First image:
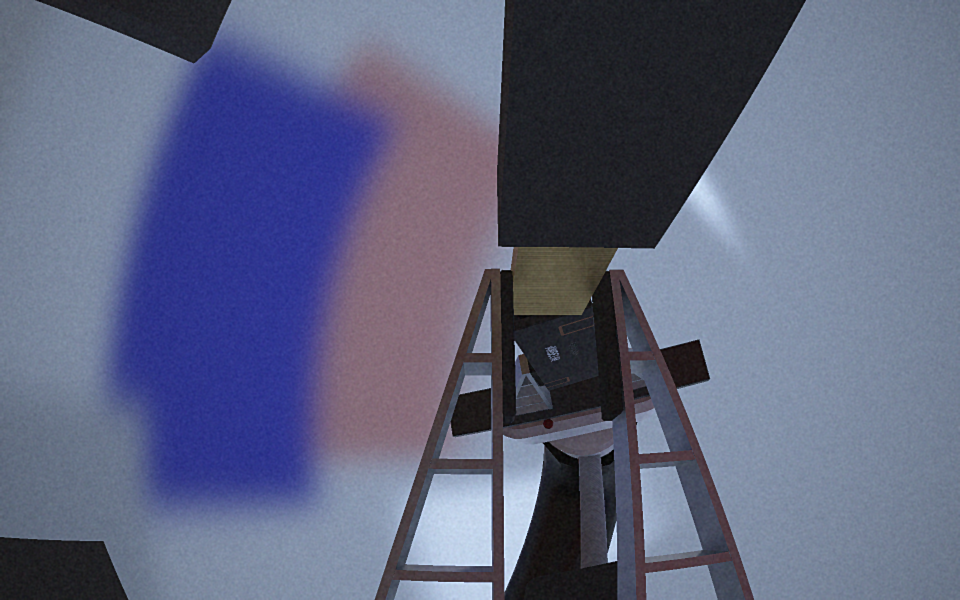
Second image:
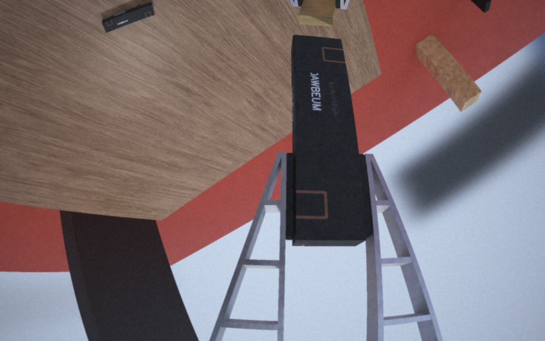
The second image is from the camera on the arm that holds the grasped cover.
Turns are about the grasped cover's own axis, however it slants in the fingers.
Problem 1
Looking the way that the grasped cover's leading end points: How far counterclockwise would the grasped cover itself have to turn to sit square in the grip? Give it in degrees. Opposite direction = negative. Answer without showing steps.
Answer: 4
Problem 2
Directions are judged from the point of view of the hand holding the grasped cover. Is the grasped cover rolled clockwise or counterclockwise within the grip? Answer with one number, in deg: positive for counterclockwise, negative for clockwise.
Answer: -4
